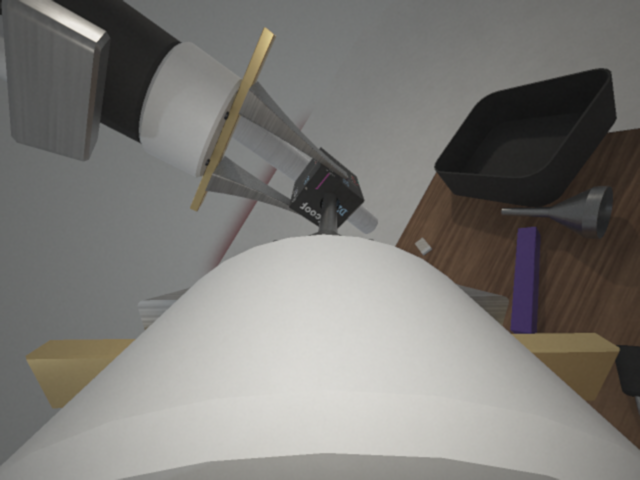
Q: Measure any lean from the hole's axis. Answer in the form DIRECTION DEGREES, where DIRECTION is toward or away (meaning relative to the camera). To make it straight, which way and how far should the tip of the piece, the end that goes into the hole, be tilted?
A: away 4

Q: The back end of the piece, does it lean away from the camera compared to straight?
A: Yes

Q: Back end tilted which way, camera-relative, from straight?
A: Away from the camera.

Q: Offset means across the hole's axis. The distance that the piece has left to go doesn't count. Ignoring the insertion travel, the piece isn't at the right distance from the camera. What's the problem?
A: It's too close to the camera.

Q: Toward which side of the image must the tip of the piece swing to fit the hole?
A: Left

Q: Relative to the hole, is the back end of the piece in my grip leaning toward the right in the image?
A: No

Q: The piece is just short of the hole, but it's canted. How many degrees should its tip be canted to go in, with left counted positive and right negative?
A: +4°
